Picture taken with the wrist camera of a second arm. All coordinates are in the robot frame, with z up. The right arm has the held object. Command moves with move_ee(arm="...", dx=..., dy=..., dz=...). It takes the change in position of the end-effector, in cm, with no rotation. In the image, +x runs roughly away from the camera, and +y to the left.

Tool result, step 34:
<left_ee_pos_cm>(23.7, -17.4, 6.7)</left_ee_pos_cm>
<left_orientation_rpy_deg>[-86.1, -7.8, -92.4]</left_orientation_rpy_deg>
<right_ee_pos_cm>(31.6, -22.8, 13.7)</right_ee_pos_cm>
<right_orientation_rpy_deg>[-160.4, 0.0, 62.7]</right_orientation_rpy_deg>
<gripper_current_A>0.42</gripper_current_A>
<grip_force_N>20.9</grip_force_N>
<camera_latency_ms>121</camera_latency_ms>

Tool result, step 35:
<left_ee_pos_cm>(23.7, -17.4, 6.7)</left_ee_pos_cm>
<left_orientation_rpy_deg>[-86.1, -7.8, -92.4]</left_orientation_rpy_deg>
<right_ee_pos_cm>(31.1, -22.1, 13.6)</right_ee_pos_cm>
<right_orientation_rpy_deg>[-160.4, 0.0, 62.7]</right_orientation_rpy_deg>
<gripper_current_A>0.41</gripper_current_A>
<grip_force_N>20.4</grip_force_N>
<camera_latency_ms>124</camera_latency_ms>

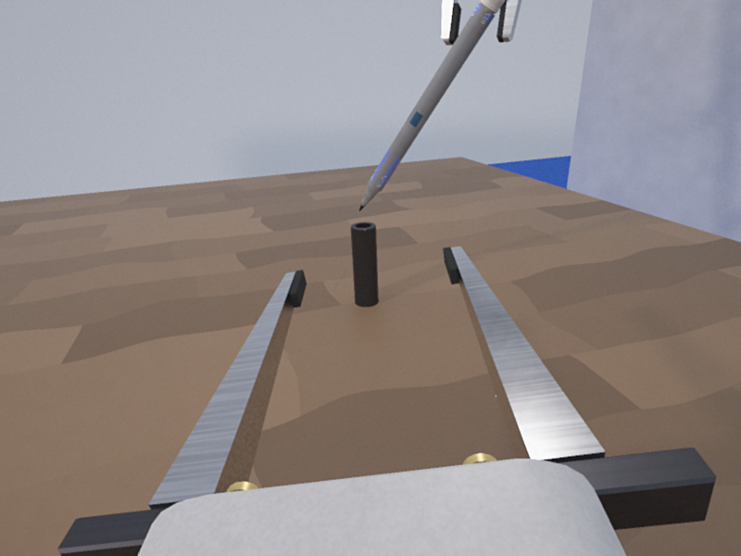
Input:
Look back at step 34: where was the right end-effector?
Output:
(31.6, -22.8, 13.7)

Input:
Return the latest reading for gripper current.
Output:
0.41 A

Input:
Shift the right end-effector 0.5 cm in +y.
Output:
move_ee(arm="right", dx=0.0, dy=0.5, dz=0.0)
